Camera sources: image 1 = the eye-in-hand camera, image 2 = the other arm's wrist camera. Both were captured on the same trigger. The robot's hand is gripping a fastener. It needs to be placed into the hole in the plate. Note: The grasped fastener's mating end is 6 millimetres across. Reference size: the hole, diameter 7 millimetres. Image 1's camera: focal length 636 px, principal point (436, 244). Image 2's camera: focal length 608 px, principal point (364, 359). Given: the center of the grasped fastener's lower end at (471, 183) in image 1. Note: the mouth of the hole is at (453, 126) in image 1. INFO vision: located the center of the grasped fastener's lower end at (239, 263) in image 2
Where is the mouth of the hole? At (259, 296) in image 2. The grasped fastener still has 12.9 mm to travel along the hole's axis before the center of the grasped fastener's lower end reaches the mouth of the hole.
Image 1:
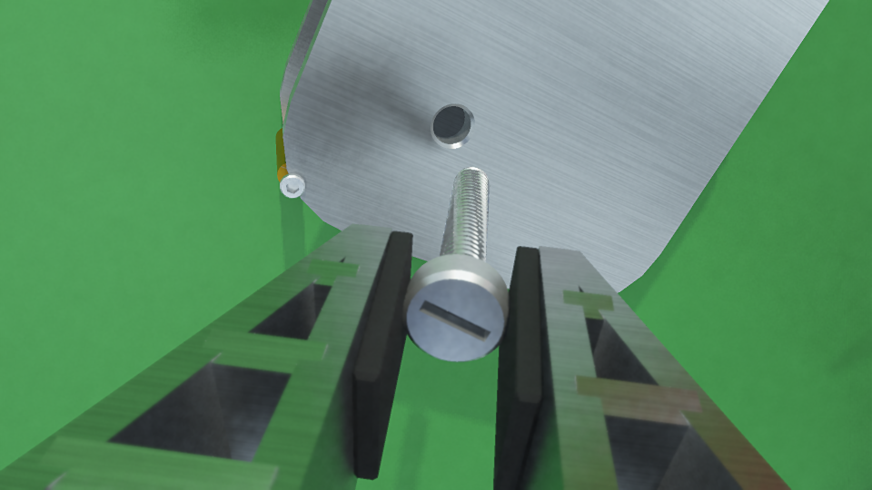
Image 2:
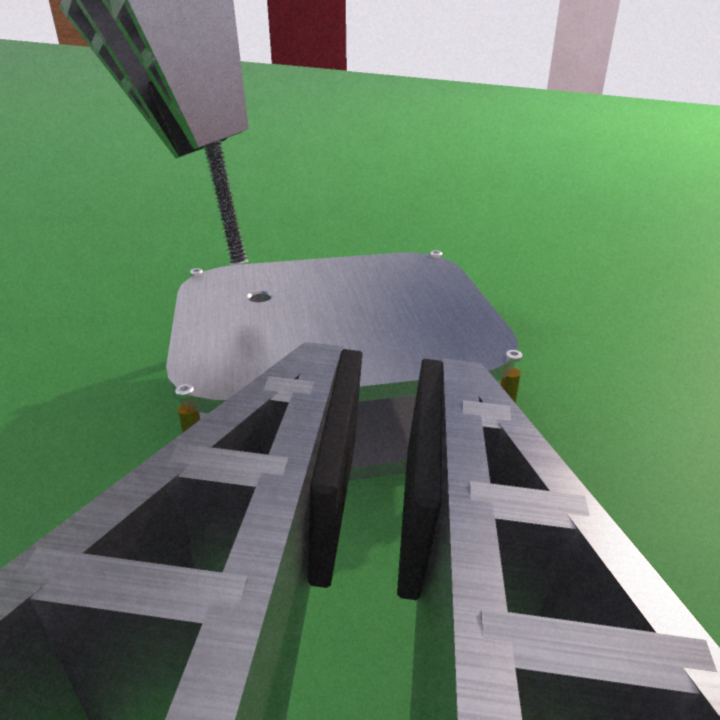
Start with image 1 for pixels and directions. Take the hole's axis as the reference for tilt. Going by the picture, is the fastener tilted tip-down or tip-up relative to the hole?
tip-down

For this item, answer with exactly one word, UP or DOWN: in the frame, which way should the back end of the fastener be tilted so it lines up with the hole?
DOWN

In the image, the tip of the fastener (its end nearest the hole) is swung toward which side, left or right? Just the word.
right

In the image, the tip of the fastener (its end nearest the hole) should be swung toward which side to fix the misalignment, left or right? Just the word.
left

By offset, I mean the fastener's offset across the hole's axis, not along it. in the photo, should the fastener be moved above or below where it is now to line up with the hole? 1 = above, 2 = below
1

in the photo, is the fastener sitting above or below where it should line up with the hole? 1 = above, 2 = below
2

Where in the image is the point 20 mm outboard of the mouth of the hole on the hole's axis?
(486, 165)

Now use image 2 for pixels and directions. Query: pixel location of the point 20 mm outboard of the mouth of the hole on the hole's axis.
(253, 237)

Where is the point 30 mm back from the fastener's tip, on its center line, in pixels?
(216, 161)

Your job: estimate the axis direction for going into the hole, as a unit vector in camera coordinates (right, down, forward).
[0.00, 0.85, 0.53]

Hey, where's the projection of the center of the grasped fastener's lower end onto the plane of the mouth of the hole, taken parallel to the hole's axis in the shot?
(243, 301)

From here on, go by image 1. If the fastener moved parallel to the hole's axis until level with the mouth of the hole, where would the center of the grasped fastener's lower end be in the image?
(451, 157)
